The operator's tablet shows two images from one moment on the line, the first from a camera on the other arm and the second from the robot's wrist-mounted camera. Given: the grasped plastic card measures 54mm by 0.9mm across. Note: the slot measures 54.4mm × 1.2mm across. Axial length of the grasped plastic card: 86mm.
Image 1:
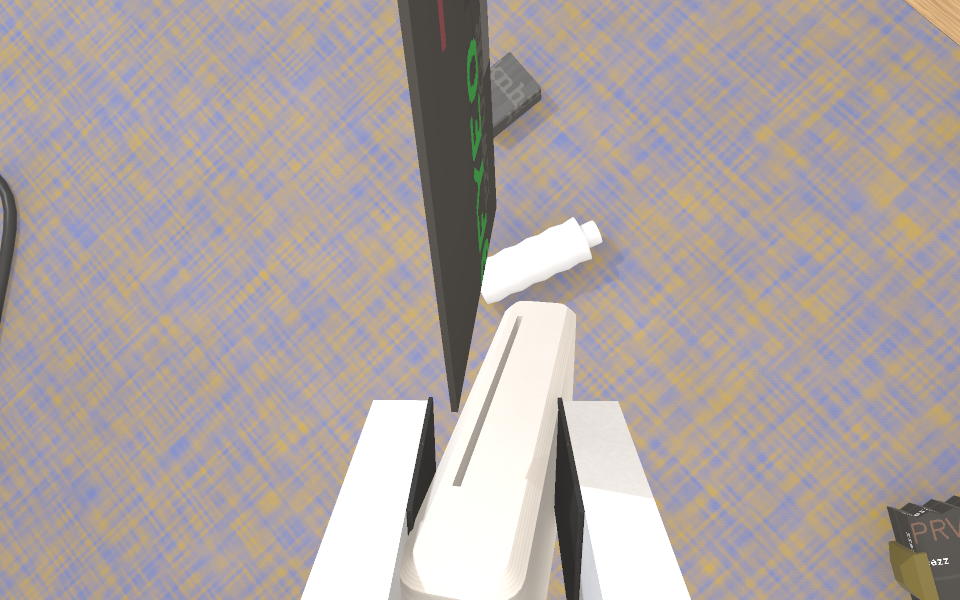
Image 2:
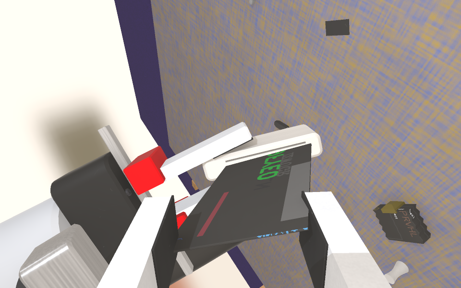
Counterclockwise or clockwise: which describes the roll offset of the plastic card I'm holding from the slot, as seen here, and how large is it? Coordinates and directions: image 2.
Counterclockwise, 5.7°.
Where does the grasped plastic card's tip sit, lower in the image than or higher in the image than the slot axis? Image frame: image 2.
Higher
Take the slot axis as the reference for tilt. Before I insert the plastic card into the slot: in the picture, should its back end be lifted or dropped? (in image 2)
Lifted
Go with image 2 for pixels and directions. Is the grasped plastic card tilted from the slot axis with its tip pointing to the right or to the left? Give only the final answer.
Right
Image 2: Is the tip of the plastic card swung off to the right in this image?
Yes.
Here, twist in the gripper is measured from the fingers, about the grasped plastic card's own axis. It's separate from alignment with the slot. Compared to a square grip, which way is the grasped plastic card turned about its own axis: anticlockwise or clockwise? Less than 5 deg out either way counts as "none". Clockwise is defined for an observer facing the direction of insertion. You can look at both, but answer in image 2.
Anticlockwise
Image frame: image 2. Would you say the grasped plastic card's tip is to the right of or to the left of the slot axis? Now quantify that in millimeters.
Left, 0.6 mm
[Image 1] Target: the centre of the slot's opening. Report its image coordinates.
(495, 382)
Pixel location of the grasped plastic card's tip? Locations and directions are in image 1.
(478, 289)
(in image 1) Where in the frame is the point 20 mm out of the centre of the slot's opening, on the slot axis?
(493, 281)
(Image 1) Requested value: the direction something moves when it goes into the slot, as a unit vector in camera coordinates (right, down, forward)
[0.03, 0.90, 0.43]
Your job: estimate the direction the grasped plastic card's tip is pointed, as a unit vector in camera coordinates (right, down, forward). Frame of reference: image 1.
[0.06, 0.78, 0.63]
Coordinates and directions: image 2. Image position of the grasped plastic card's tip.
(266, 155)
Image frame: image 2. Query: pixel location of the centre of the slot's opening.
(265, 152)
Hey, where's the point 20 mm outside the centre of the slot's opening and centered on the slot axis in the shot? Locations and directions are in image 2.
(267, 160)
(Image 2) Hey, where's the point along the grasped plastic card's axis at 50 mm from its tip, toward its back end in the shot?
(249, 193)
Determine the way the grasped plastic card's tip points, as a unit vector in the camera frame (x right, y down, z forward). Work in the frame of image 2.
[0.26, -0.30, 0.92]
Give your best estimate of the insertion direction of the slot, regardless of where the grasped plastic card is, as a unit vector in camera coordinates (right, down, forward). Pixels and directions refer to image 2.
[0.04, -0.23, 0.97]
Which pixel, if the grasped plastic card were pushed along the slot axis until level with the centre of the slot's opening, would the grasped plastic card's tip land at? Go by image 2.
(264, 148)
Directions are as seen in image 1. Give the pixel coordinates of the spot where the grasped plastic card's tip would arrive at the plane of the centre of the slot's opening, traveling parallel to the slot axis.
(481, 381)
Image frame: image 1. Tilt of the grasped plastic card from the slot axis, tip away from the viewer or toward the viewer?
Away
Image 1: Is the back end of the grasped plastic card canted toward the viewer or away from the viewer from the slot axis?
Toward
